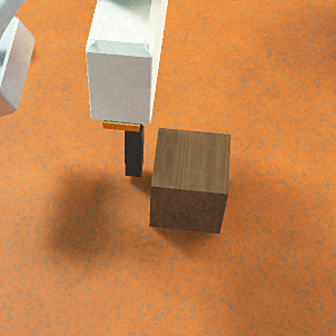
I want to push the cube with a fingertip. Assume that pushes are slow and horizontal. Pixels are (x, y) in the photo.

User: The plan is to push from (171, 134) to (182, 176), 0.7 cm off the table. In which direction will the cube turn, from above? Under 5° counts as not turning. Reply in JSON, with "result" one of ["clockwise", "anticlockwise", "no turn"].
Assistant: {"result": "no turn"}
